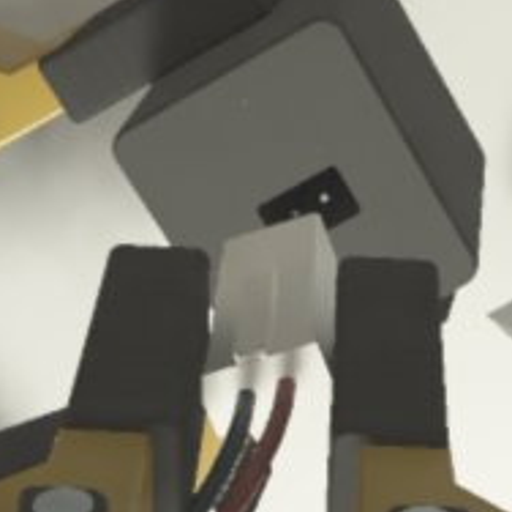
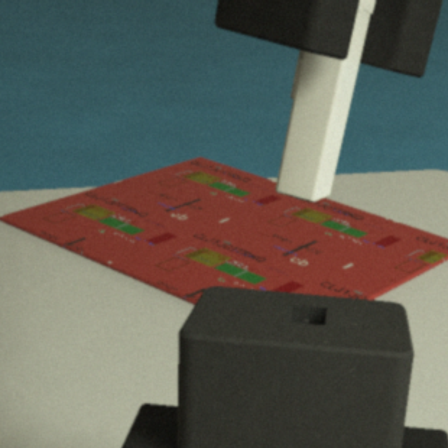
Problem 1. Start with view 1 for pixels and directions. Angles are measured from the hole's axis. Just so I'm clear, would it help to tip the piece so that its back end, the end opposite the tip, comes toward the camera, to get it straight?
Yes
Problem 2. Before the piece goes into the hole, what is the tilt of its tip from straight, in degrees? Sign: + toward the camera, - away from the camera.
+5°
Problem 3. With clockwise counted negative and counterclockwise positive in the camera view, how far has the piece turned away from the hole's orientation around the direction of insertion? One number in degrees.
-12°
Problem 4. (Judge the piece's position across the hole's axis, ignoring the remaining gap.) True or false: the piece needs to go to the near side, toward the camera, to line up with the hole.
False
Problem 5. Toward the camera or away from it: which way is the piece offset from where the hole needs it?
Toward
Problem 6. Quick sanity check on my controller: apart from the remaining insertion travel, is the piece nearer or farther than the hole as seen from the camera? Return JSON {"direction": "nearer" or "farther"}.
{"direction": "nearer"}
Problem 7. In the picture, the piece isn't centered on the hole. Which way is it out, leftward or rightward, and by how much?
Leftward, 2 mm
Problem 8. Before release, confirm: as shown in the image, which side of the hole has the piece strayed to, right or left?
Left
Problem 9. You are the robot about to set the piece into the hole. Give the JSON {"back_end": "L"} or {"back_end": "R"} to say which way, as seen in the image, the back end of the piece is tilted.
{"back_end": "R"}
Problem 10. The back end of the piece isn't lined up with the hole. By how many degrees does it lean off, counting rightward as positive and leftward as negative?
+6°
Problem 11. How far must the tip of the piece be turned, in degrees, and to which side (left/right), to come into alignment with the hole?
6 degrees, right
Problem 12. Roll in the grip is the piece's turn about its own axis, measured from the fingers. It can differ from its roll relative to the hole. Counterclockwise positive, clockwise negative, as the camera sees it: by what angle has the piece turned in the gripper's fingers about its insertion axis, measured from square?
22°
